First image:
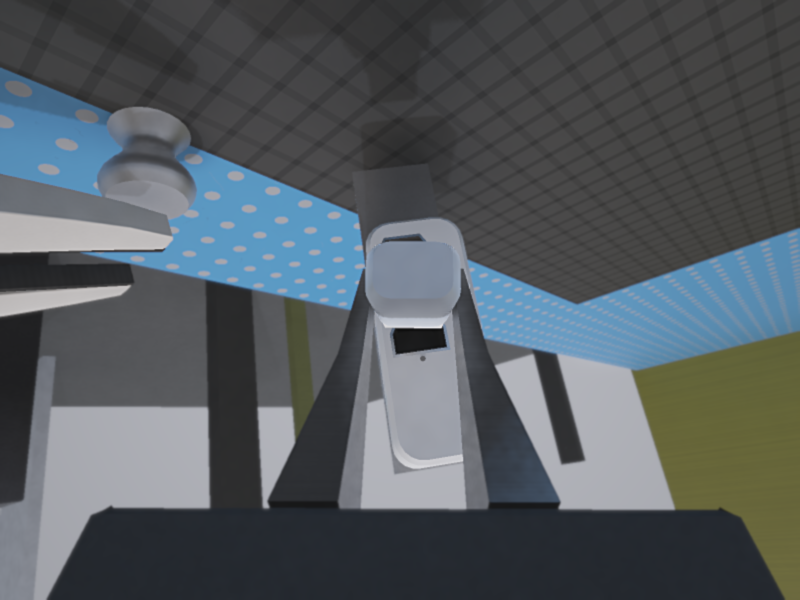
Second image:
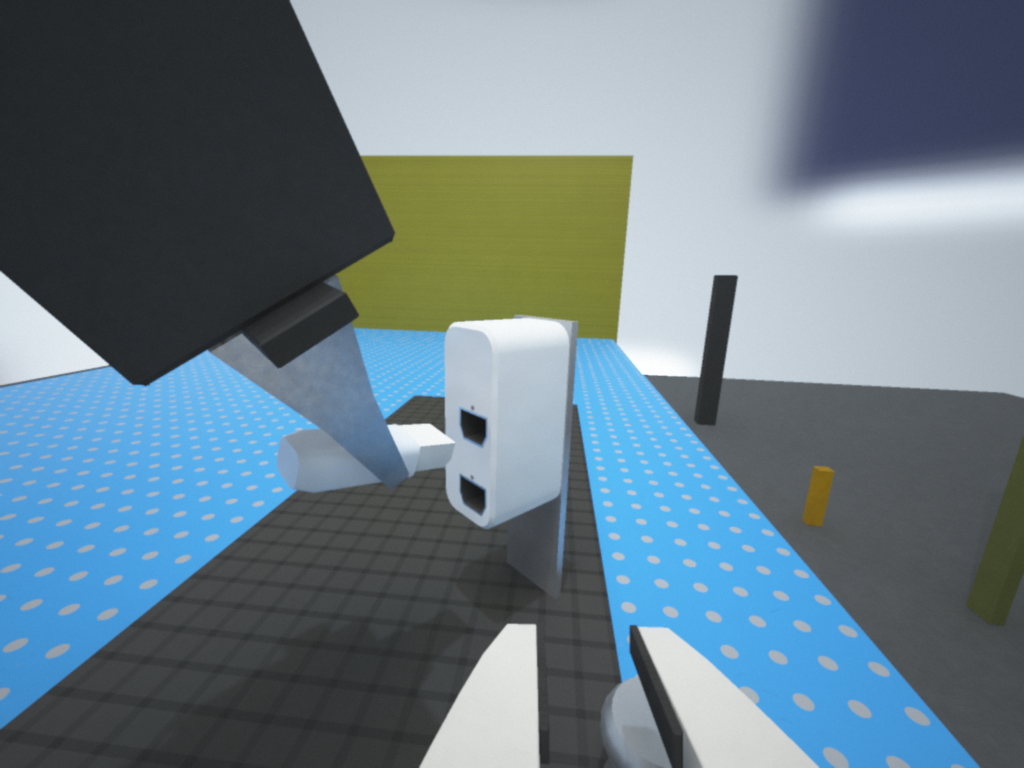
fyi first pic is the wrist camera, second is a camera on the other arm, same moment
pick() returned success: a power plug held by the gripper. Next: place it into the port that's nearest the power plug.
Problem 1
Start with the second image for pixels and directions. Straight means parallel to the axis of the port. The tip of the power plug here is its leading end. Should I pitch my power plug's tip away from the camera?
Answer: No.
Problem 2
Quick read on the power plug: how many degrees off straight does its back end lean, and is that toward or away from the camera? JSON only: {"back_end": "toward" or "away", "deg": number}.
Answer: {"back_end": "toward", "deg": 8}
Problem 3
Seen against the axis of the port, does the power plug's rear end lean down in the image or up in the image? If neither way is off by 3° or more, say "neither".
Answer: Up
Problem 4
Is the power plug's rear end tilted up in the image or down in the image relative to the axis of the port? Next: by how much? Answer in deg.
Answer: 8° up
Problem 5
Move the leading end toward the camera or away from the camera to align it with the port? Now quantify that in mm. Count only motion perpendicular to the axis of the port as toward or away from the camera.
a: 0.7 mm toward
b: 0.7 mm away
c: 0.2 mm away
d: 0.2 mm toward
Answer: b
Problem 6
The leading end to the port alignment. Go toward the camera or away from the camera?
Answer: Away
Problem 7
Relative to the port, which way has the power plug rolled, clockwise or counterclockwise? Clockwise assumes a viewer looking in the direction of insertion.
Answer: Clockwise
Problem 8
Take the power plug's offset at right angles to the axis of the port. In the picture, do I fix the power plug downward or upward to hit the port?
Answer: Fix it upward in the picture.
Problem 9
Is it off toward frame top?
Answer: No
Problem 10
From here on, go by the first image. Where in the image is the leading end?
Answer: (413, 309)
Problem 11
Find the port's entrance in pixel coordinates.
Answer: (418, 334)
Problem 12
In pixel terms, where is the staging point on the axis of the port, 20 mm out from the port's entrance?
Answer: (422, 316)
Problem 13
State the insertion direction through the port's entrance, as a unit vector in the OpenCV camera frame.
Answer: [-0.04, 0.35, 0.94]
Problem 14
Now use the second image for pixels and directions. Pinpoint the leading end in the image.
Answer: (439, 446)
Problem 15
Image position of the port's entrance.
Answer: (472, 427)
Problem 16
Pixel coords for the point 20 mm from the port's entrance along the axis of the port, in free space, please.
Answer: (433, 437)
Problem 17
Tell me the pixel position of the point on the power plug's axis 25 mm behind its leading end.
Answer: (383, 452)
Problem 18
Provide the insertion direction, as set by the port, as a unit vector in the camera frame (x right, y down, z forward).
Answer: [0.75, -0.14, 0.65]
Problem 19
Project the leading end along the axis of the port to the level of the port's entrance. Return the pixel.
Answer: (475, 436)
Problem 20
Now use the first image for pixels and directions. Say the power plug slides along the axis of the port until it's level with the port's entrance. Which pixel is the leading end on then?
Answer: (410, 326)
